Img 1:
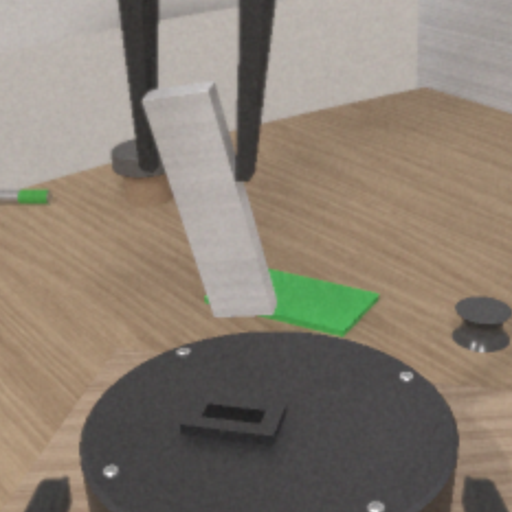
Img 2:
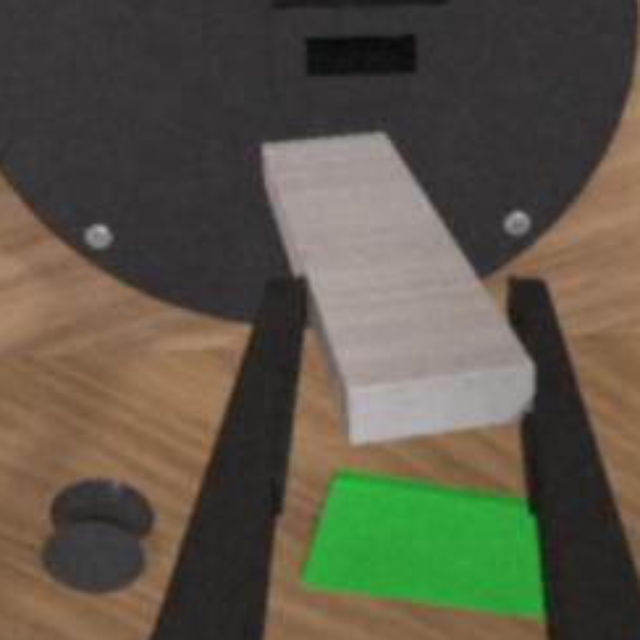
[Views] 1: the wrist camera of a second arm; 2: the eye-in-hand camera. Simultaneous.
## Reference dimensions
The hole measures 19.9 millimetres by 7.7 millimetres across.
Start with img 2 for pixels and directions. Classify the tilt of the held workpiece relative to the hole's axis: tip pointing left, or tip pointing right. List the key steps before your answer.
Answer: Tip at [324, 157]
50 mm back along its center line: [393, 301]
If it were straight, that would be at [324, 374]
The difference has a component of 70.7 px right
At about 8.76 px/mm, that's 70.7 / 8.76 = 8.1 mm
Its back end leans asin(8.1 / 50) = 9° that way, so its tip points left
Final answer: Left

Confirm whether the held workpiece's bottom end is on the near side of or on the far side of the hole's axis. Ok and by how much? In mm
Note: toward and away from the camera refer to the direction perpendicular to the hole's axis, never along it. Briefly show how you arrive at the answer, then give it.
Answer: Img 2: tip at [324, 157], hole at [361, 55]
Img 1: tip at [245, 310], hole at [233, 413]
Let g be the gap along the axis, d the offset away from img 2's camera, and s the offset to the right in img 2
s ≈ -6.5 mm
In img 2 it looks 14.7 mm out along the axis: 0.43 g + 0.9 d + 0.03 s = 14.7
In img 1 it looks 30.7 mm out along the axis: 0.82 g + 0.54 d + 0.17 s = 30.7
Solving: g = 40.7 mm, d = -2.9 mm
Final answer: 2.9 mm to the near side

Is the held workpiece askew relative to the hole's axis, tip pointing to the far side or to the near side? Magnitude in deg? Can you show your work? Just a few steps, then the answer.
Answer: Tip at [324, 157]
50 mm back along its center line: [393, 301]
If it were straight, that would be at [324, 374]
The difference has a component of 62.2 px to the near side
At about 6.95 px/mm, that's 62.2 / 6.95 = 8.9 mm
Its back end leans asin(8.9 / 50) = 10° that way, so its tip points to the far side
Final answer: 10° to the far side
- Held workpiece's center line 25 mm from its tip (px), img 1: [224, 241]
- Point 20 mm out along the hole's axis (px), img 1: [230, 361]
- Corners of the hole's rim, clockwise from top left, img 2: [304, 37], [417, 34], [416, 73], [306, 76]
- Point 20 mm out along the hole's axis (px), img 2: [364, 108]
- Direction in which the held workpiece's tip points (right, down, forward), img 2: [-0.22, -0.35, 0.91]
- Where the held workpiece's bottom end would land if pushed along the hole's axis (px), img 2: [324, 43]
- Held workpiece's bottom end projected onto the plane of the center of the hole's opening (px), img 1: [250, 420]

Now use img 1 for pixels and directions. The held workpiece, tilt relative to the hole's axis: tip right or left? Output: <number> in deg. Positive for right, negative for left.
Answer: 12

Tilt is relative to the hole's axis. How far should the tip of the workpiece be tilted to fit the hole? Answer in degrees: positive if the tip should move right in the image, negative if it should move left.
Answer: -12°
